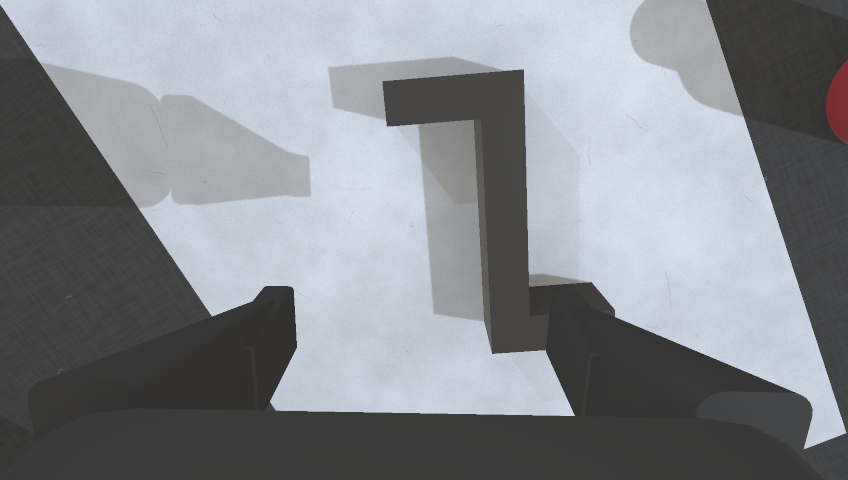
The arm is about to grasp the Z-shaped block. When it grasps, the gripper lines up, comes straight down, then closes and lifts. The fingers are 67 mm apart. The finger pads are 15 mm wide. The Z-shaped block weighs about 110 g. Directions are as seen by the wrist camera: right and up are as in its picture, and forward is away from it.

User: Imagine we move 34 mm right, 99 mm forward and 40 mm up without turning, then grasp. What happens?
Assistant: It's held firmly, and lifts cleanly.

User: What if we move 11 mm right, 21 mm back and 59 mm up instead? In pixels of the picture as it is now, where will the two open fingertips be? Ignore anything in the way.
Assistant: [320, 68] and [618, 73]

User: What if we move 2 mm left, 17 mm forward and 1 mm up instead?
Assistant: [304, 307] and [528, 311]

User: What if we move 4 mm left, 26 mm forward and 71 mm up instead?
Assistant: [304, 82] and [516, 85]

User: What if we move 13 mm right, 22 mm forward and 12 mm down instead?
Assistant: [354, 346] and [571, 350]

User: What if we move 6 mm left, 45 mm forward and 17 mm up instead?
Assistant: [311, 250] and [501, 254]

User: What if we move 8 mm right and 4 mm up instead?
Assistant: [327, 301] and [579, 306]

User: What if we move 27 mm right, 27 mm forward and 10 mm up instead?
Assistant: [401, 275] and [612, 279]

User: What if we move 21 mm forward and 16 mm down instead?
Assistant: [312, 360] and [531, 363]
